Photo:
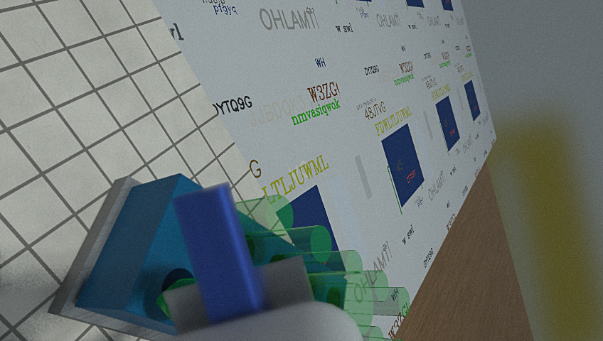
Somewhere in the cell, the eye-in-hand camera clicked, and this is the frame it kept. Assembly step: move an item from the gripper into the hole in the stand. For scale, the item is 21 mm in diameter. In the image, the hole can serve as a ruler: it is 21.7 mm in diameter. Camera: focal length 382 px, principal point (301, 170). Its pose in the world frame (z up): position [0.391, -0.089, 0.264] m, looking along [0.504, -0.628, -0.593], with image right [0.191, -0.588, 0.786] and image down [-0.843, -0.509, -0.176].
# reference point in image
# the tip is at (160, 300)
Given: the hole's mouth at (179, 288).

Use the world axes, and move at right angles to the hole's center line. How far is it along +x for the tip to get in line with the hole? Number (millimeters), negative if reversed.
10.0
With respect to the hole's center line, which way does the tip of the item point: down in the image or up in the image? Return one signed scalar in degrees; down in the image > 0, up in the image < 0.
1.0
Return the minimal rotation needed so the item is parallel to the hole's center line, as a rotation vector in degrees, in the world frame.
[-1, -1, 0]
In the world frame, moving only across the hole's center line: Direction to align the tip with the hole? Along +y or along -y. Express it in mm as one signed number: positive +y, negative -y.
-10.9
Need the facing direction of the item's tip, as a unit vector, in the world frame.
[-0.02, 0.02, -1.00]
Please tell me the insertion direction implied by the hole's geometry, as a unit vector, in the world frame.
[0.00, 0.00, -1.00]
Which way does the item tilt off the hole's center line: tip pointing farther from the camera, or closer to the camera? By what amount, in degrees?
Closer, 1.4°
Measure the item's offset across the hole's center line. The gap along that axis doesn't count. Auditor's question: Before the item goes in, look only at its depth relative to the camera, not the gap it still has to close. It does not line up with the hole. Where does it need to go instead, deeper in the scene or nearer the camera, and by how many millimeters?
Deeper in the scene, 13.2 mm
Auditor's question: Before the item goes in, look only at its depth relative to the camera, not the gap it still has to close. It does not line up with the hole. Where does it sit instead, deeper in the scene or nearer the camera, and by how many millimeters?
Nearer the camera, 13.2 mm
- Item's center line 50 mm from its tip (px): (227, 301)
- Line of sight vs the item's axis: 34.0°
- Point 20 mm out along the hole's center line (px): (201, 288)
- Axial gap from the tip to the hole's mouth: 4.5 mm
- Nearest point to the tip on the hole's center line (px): (184, 288)
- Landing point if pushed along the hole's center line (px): (155, 300)
